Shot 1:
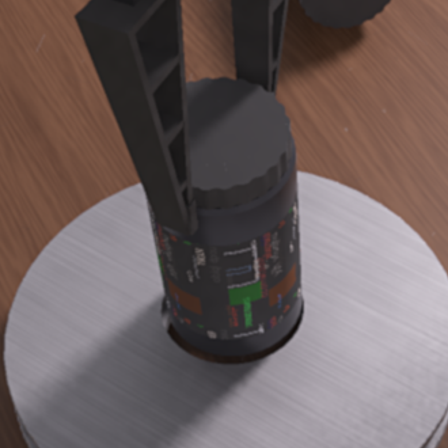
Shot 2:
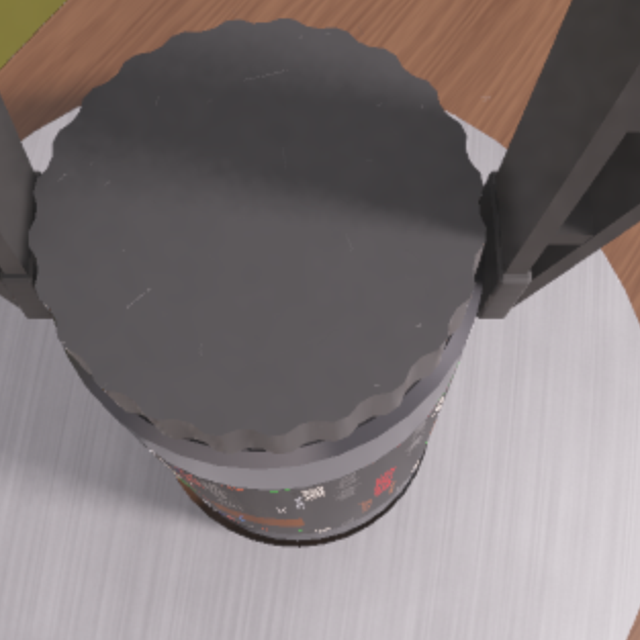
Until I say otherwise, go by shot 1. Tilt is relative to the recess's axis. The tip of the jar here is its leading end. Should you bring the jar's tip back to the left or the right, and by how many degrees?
The left, 2.1°
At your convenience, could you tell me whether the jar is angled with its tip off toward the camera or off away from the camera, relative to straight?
Away
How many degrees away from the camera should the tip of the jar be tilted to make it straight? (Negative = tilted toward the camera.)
-4.3°
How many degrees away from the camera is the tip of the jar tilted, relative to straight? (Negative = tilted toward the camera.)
4.3°
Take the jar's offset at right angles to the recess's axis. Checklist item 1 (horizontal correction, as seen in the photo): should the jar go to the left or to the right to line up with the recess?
Left
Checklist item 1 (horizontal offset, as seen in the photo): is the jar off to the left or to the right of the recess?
Right
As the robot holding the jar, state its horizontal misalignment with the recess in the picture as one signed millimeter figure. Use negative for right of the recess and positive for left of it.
-1.2 mm
